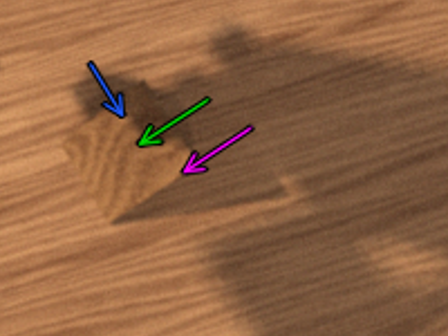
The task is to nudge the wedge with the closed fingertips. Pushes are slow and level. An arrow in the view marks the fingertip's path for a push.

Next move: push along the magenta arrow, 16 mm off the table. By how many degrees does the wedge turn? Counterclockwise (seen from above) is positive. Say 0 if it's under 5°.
-19
